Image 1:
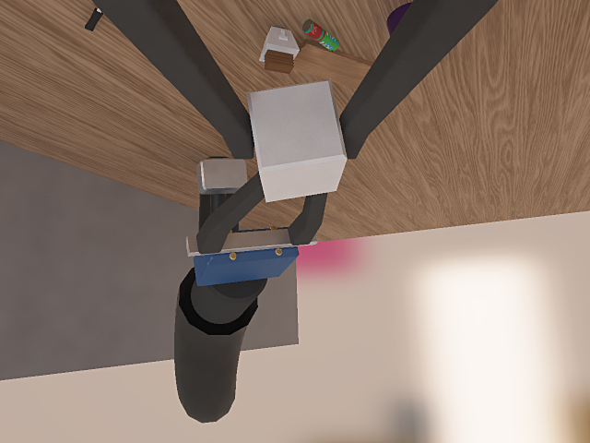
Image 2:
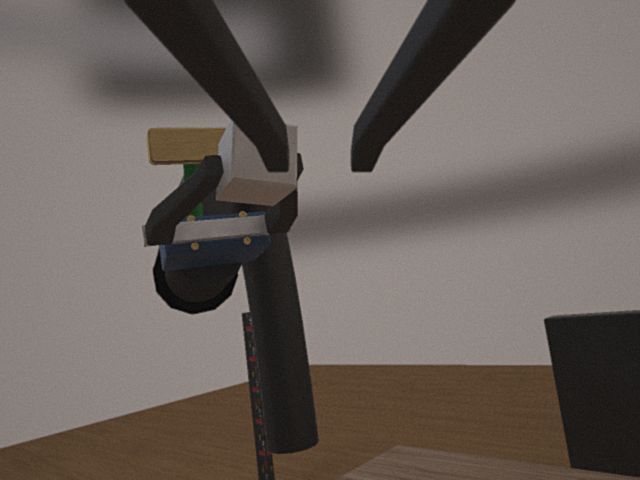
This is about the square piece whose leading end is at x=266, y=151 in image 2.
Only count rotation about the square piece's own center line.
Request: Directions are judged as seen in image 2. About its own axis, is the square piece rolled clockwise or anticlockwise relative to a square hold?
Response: clockwise
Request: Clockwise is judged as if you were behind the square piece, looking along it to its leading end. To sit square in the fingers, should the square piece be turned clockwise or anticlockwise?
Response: clockwise
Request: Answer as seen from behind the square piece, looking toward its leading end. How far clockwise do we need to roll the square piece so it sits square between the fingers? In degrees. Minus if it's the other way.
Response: 10
